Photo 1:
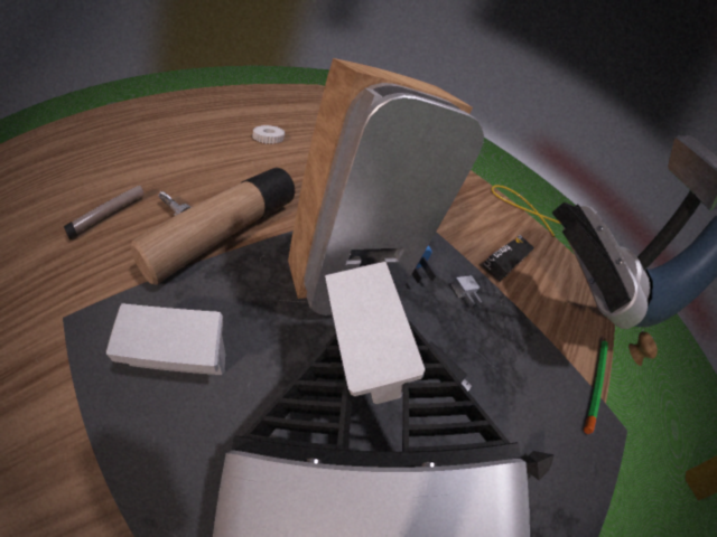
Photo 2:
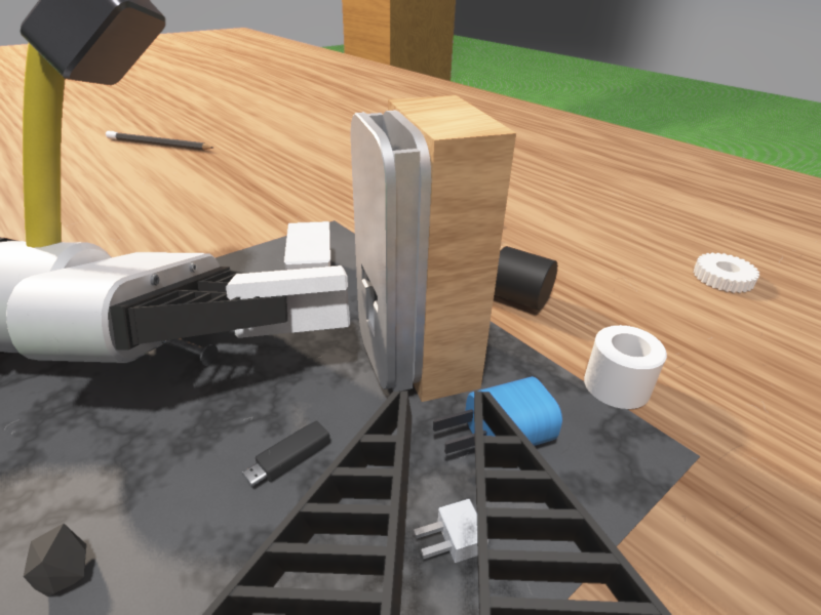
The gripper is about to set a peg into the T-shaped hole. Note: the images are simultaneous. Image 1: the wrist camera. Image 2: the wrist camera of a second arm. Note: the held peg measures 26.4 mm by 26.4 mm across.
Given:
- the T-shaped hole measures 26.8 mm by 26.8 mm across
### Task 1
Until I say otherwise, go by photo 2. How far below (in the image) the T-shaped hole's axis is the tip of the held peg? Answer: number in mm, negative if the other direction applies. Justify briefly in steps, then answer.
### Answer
Tip at (347, 296), T-shaped hole at (369, 304)
Gap along the axis ≈ 8.5 mm
Pushed straight in, it lands at (364, 294)
Its miss has a component of 11.1 px toward the top of the picture
Scale that way ≈ 2.09 px/mm
Offset = 11.1 / 2.09 = 5.3 mm
Answer: -5.3
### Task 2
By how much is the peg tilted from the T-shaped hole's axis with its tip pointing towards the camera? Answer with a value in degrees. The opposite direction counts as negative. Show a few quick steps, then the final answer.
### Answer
If it were straight, the peg would be seen about 81° from end-on
It's seen about 87° from end-on
Its back end leans 87 - 81 = 6° further from the camera, so its tip points nearer to the camera
Answer: +6
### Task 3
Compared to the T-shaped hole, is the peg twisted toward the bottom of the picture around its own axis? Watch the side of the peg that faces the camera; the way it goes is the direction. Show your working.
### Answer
Across its tip, its midline runs from (345, 272) to (349, 320)
Matched to the T-shaped hole, that would run from (346, 275) to (348, 316)
So it's rolled about 22° toward the top of the picture
Answer: no
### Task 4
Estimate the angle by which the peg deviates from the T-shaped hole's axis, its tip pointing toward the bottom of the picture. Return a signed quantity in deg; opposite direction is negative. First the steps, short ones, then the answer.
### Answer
Tip at (347, 296)
20 mm back along its center line: (305, 300)
If it were straight, that would be at (305, 303)
The difference has a component of 3.1 px toward the top of the picture
At about 2.12 px/mm, that's 3.1 / 2.12 = 1.5 mm
Its back end leans asin(1.5 / 20) = 4° that way, so its tip points toward the bottom of the picture
Answer: +4
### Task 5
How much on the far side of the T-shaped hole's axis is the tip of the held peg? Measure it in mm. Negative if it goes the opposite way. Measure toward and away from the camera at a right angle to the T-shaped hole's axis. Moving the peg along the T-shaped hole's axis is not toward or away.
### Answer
+8.0
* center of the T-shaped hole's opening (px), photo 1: (370, 269)
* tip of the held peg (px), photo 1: (358, 285)
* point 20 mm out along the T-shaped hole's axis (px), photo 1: (385, 302)
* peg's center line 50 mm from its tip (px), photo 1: (386, 387)
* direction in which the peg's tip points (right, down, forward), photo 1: [-0.22, -0.75, 0.62]
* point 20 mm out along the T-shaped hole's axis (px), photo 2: (327, 311)
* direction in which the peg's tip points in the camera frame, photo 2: [0.98, -0.10, 0.17]
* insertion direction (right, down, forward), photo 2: [0.95, -0.17, 0.27]
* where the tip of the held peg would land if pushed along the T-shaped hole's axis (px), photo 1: (352, 271)
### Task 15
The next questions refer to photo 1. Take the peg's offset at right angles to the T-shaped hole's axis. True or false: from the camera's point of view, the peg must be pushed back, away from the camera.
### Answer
True
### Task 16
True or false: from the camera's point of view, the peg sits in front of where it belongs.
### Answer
True
